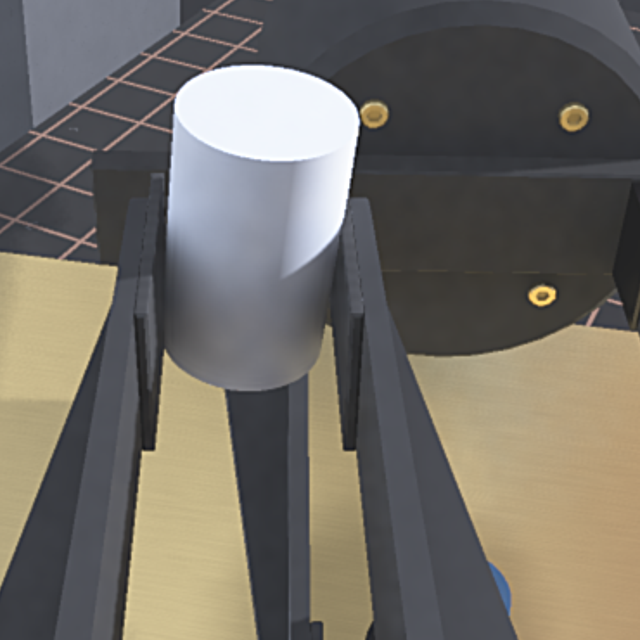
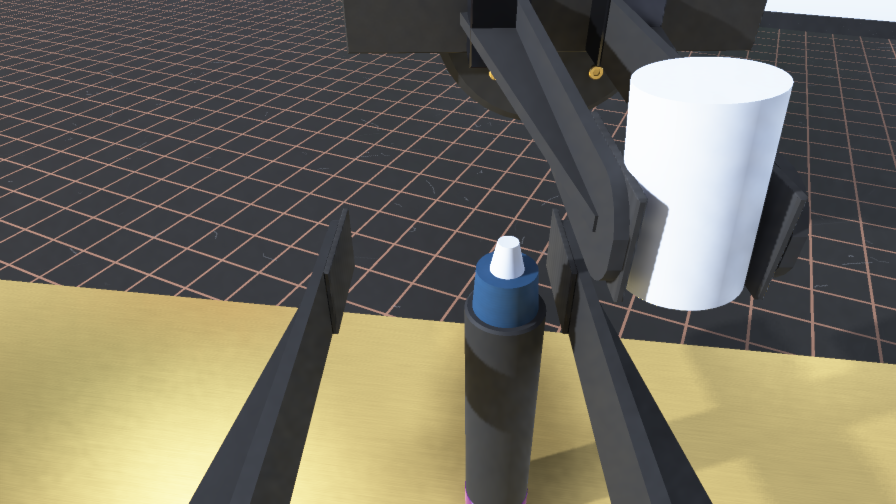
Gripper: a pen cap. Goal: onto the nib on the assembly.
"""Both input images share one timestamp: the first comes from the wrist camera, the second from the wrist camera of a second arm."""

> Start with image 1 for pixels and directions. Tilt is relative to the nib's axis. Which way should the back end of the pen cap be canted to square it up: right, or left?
It should be canted left.
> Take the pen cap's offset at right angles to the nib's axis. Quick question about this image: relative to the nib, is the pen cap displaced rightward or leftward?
It's displaced leftward.
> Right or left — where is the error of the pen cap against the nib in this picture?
Left
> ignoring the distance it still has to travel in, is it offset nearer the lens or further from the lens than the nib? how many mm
further from the lens, 21.6 mm
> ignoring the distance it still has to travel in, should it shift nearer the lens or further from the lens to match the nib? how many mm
nearer the lens, 21.6 mm
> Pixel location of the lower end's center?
(241,337)
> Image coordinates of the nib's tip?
(459,547)
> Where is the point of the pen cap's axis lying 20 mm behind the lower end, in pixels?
(256,203)
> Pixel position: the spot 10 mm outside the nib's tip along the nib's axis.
(469,482)
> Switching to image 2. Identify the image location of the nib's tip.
(508,241)
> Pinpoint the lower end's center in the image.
(677,273)
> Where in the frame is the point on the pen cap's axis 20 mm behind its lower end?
(695,161)
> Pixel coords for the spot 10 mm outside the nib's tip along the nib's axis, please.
(510,200)
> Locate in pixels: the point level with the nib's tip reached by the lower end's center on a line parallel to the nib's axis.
(664,318)
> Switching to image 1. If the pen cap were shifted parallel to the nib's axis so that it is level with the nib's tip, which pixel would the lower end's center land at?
(239,400)
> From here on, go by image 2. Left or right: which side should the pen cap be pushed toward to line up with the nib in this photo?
left
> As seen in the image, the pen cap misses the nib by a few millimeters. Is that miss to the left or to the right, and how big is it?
To the right, 30.7 mm
